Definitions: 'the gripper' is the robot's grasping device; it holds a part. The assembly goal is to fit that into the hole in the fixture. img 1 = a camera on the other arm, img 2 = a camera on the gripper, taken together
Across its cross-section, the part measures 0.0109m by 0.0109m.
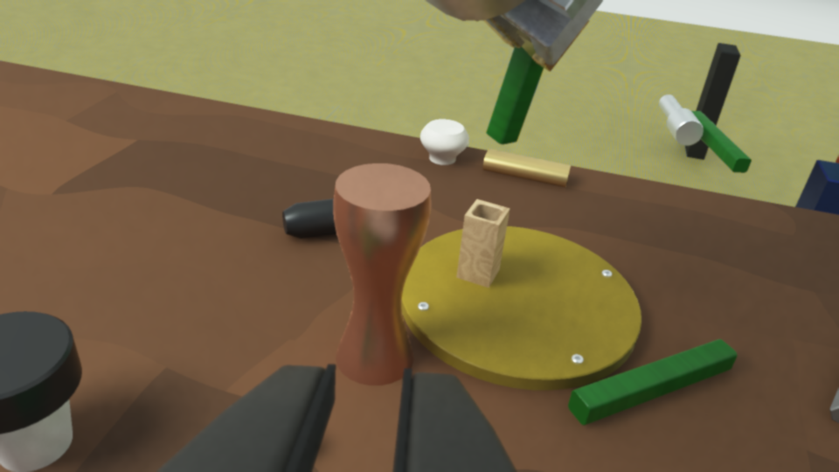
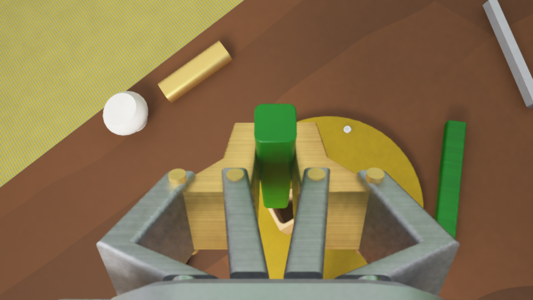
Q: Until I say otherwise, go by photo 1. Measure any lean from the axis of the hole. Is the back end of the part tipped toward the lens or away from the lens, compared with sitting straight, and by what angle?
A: Toward the lens, 2.2°
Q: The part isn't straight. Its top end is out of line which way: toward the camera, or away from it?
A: toward
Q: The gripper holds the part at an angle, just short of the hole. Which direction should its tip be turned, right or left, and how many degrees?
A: Right, 9.4 degrees
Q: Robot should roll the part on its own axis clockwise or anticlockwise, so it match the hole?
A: anticlockwise
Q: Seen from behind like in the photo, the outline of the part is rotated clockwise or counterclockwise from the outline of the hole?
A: clockwise
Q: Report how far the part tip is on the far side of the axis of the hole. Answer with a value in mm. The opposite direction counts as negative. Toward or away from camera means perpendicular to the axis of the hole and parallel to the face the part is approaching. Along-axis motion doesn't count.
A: +0.7
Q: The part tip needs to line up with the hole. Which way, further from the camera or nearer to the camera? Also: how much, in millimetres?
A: Nearer, 0.7 mm
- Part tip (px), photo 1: x=501, y=137
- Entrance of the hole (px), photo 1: x=487, y=211
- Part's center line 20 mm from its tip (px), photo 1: x=516, y=94
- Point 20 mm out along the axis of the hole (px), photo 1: x=493, y=172
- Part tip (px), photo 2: x=275, y=196
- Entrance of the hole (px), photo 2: x=285, y=209
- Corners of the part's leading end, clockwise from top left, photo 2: x=263, y=184, x=288, y=184, x=288, y=208, x=263, y=208
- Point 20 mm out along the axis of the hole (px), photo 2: x=280, y=204
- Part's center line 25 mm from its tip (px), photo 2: x=275, y=180
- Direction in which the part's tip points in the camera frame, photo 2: [0.02, 0.35, 0.94]
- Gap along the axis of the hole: 36.6 mm
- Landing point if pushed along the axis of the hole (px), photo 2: x=286, y=207
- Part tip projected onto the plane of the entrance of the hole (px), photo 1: x=489, y=211
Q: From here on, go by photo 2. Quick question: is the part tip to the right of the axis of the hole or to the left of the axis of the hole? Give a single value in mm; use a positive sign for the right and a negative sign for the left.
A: +0.2
